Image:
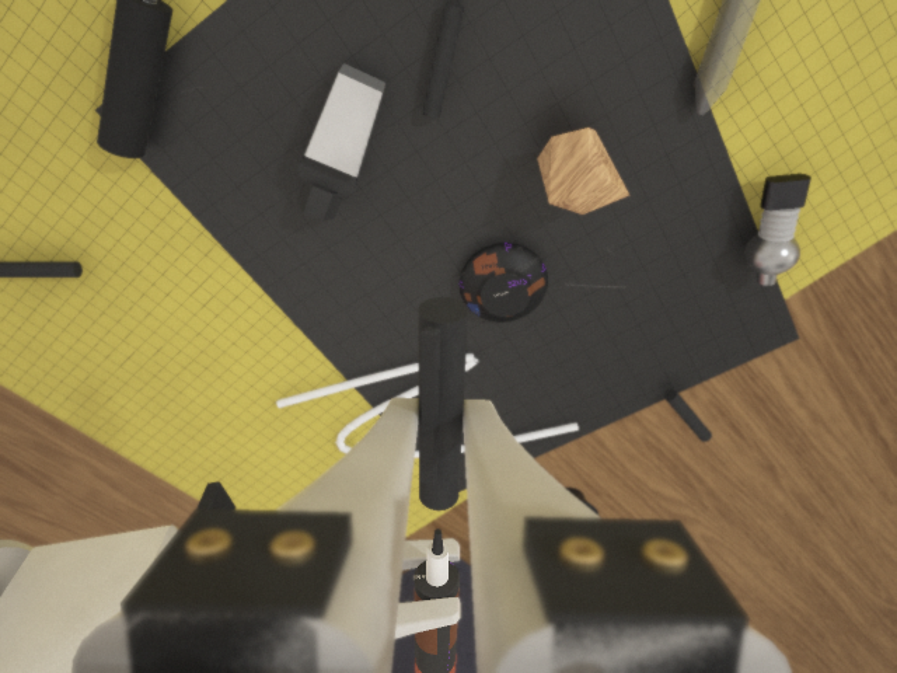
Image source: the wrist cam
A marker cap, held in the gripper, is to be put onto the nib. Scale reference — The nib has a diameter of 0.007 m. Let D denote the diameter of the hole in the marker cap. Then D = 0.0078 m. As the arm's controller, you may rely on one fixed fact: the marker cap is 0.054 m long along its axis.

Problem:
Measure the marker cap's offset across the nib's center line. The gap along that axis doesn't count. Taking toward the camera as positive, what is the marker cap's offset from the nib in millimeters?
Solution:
9.9 mm
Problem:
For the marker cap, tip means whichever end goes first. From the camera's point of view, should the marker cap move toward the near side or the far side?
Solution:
Toward the far side.
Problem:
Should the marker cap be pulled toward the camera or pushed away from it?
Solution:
pushed
